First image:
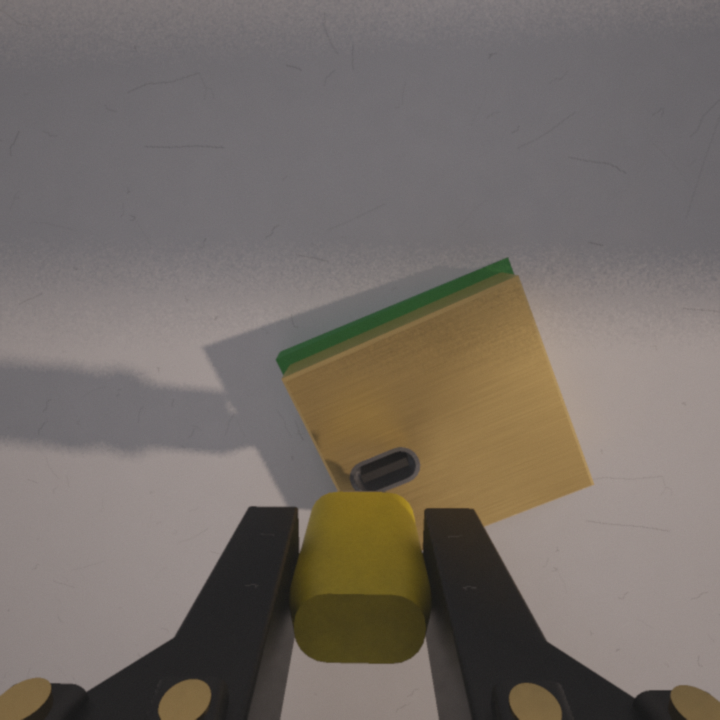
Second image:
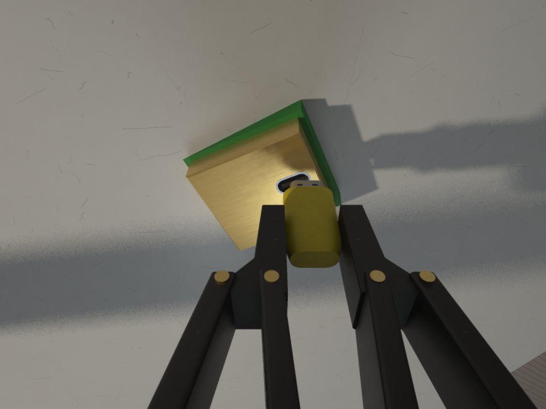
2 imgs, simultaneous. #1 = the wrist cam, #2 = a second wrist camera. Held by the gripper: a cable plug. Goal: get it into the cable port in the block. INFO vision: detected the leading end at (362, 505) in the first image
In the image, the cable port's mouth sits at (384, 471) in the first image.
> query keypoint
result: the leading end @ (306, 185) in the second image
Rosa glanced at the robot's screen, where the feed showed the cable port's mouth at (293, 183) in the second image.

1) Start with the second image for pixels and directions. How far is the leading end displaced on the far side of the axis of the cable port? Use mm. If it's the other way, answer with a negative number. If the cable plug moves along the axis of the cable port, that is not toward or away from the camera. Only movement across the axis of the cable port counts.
-3.6
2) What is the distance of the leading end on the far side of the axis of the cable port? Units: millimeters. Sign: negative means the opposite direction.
-3.6
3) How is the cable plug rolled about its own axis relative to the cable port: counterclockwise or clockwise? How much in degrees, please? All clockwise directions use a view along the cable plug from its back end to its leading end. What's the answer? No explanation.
Clockwise, 24°
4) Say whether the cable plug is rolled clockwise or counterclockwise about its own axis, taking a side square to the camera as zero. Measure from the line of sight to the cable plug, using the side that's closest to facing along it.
Clockwise
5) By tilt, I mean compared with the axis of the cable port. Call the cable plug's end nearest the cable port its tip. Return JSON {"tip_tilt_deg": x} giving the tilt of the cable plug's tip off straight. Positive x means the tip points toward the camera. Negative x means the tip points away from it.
{"tip_tilt_deg": 7}
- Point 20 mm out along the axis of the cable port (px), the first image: (389, 518)
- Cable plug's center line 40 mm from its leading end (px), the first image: (359, 621)
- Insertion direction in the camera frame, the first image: [0.01, -0.23, 0.97]
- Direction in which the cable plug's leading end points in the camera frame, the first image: [0.01, -0.11, 0.99]
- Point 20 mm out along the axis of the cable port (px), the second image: (295, 209)
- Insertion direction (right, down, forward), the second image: [0.00, -0.62, 0.79]
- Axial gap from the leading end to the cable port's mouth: 8.0 mm
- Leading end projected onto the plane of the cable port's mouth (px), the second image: (305, 175)
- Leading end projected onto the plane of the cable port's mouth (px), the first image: (362, 487)
